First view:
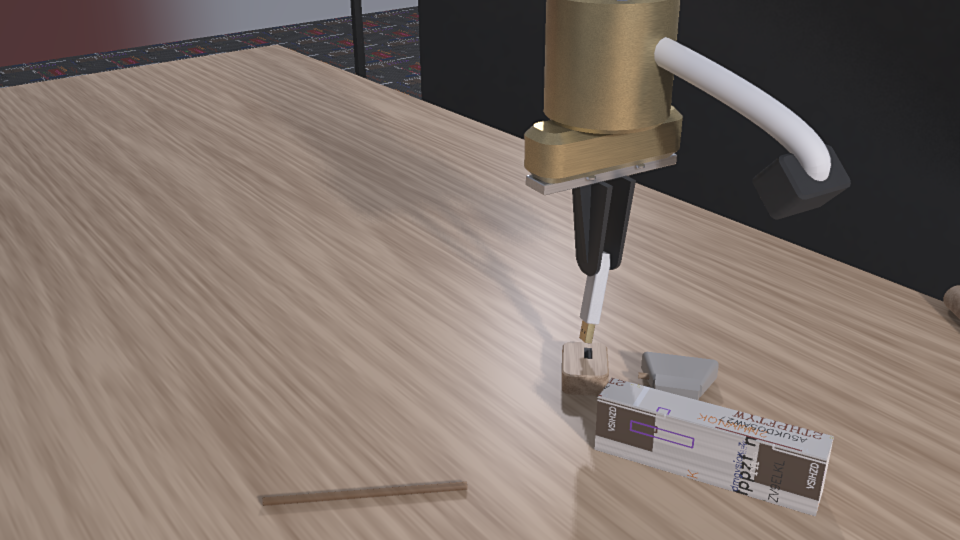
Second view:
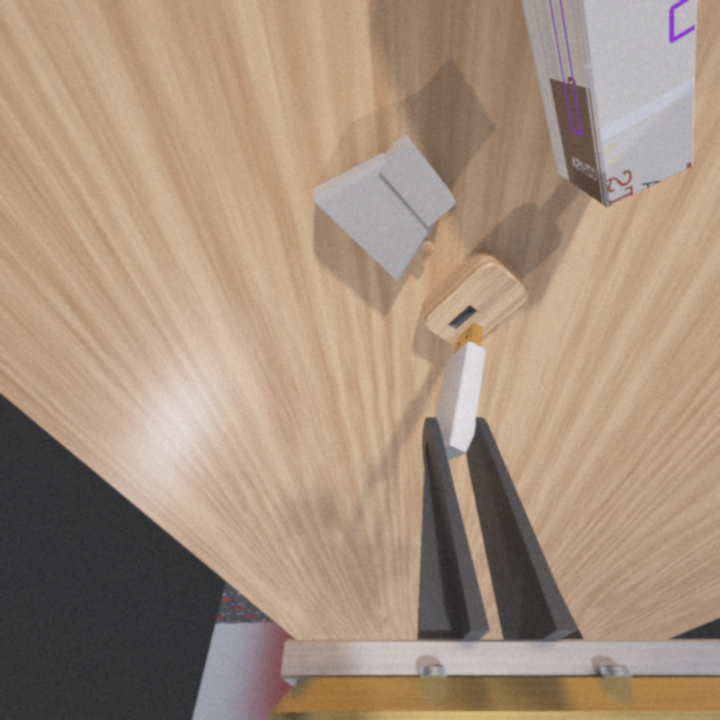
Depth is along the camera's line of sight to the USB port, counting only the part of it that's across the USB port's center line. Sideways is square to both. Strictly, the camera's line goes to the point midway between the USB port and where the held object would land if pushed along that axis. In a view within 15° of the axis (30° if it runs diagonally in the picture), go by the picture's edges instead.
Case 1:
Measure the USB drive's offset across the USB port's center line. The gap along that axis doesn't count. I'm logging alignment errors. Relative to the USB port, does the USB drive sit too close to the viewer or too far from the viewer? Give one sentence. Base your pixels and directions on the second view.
It sits too far from the viewer.

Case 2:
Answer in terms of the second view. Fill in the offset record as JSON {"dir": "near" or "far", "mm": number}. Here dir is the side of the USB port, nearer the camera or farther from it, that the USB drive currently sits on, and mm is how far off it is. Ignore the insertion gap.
{"dir": "far", "mm": 2}

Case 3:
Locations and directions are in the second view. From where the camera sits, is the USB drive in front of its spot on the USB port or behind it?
behind

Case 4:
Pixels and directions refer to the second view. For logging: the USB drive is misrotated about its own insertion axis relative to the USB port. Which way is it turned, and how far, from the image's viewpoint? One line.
counterclockwise 14 degrees

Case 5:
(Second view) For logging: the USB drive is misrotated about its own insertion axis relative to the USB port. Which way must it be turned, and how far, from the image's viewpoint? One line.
clockwise 14 degrees

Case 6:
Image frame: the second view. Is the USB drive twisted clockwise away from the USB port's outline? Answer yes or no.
No

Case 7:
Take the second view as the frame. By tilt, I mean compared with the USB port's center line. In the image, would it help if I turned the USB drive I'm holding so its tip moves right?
No

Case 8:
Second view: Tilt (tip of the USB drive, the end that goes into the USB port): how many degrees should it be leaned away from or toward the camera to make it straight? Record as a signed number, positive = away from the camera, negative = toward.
2°

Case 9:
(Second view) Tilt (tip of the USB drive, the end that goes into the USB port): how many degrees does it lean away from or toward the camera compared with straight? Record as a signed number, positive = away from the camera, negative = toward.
-2°

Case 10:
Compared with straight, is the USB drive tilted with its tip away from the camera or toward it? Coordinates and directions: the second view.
It's tilted with its tip toward the camera.

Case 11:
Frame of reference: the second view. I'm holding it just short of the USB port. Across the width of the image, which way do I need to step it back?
To the left.

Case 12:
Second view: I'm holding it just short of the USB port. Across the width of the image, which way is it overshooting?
To the right.

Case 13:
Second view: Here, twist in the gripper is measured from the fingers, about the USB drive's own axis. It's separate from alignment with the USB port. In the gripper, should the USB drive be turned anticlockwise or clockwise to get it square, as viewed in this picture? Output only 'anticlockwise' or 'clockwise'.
anticlockwise
